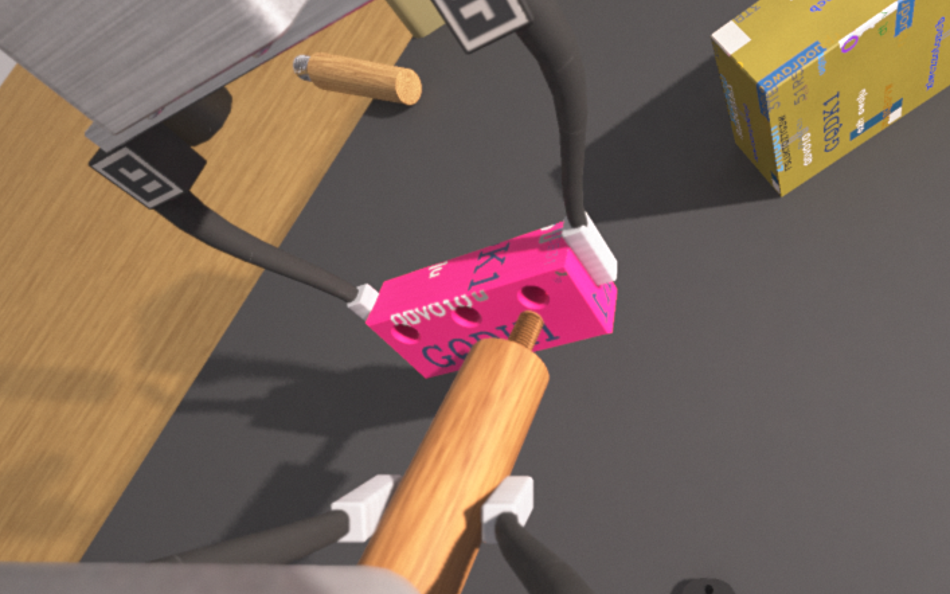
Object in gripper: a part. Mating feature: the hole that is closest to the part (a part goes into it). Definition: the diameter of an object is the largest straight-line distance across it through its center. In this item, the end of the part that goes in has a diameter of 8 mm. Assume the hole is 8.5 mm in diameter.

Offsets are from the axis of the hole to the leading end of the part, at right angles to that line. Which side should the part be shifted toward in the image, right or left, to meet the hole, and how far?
Left, 0.9 mm
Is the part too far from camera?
Yes
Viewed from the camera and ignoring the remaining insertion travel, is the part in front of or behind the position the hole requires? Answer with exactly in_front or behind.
behind
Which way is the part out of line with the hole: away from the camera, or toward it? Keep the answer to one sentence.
It is out of line away from the camera.
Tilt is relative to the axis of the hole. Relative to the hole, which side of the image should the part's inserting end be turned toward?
Left
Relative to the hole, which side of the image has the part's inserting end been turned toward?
Right
